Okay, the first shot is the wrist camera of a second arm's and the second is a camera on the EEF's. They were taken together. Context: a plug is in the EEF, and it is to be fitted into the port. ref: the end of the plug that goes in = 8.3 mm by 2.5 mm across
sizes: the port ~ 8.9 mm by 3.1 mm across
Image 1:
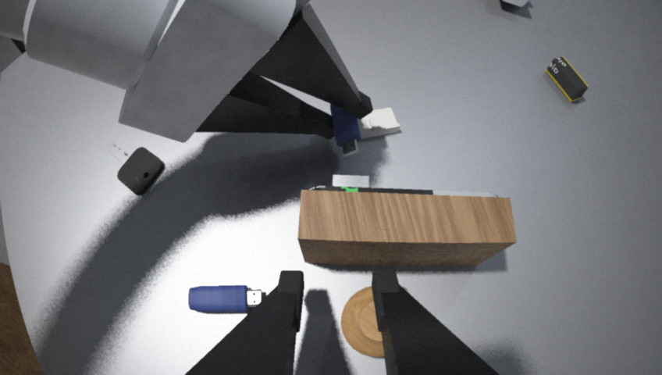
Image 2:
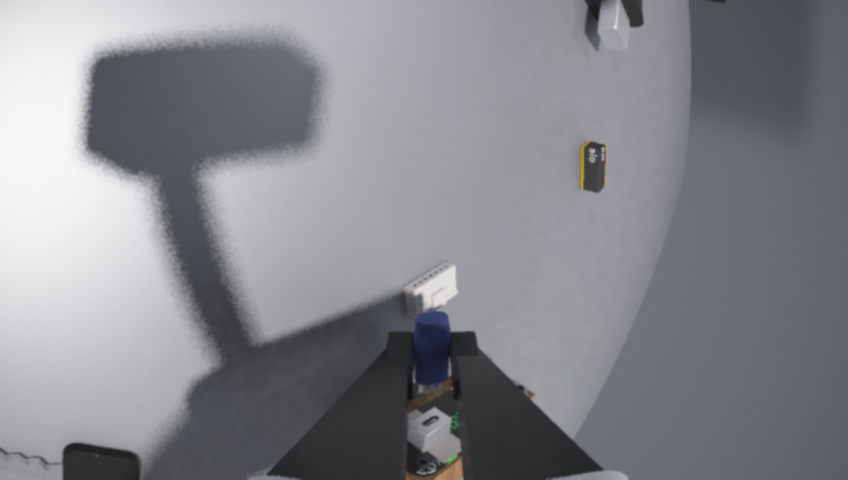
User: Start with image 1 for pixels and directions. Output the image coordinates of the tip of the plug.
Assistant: (350, 153)

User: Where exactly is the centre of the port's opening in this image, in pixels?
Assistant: (350, 180)

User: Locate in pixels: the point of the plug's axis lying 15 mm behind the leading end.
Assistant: (346, 128)

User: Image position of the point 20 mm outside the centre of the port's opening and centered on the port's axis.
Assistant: (350, 142)

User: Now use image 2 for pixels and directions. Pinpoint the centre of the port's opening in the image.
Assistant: (430, 420)

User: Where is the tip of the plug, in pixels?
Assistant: (431, 390)

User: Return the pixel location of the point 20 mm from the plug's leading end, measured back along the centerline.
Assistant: (431, 352)

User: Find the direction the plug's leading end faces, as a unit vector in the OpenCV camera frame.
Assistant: [0.00, 0.92, 0.39]

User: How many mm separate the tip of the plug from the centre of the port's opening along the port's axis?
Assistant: 15.4 mm

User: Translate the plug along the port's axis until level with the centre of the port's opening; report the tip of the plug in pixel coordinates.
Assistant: (426, 417)

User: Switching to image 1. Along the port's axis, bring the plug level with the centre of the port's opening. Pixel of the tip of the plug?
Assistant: (350, 182)

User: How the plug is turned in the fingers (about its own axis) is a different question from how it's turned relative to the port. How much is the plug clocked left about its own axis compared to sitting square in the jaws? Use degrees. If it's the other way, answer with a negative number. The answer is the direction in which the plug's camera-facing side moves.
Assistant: -16

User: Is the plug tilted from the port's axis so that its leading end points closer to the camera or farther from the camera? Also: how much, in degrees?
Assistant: 1° farther

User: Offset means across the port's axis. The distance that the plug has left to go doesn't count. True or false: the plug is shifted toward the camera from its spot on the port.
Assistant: False

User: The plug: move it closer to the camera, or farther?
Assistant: Closer

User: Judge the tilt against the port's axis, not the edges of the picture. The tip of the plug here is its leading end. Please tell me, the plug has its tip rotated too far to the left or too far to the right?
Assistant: Too far to the right.

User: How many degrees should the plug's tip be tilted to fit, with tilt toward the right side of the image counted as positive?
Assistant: -9°

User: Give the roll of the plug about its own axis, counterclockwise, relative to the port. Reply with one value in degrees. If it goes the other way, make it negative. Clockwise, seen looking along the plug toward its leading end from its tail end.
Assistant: -30
